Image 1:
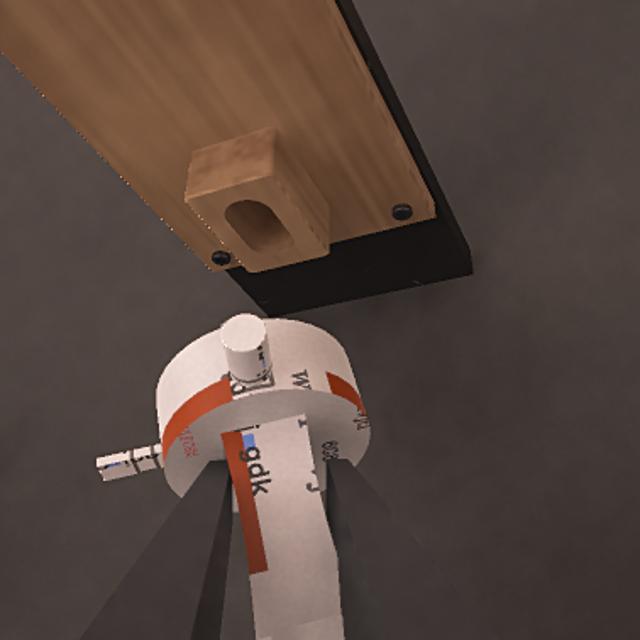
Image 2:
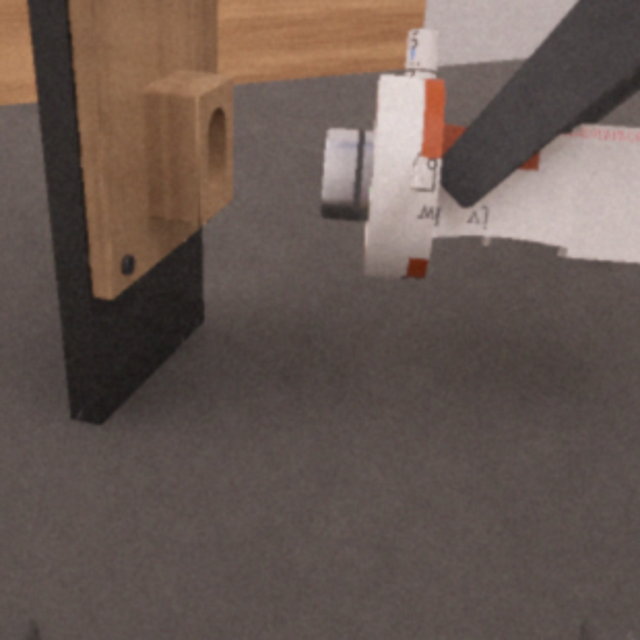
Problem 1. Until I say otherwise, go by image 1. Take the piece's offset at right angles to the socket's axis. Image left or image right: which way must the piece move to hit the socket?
Image right
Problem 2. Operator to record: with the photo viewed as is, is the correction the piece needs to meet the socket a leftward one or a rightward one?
Rightward
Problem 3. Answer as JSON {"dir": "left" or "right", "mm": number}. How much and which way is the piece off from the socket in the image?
{"dir": "left", "mm": 1.2}
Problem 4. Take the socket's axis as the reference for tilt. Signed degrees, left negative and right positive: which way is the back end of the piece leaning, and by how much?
+14°
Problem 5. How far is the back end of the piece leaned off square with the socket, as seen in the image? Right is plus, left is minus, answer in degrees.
14°
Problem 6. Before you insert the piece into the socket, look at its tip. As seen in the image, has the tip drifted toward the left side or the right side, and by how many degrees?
The left side, 14 degrees
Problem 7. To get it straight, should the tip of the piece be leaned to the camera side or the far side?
Lean it 7° to the camera side.
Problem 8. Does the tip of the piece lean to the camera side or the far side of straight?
It leans to the far side, by 7°.
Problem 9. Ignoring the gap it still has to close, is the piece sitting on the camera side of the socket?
No
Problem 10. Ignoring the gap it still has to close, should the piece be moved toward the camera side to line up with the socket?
Yes
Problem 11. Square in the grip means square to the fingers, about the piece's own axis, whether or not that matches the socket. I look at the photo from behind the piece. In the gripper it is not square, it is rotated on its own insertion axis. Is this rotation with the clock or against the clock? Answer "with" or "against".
against
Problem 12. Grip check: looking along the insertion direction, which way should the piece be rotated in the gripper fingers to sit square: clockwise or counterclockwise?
Clockwise
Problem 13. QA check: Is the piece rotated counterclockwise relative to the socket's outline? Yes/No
No
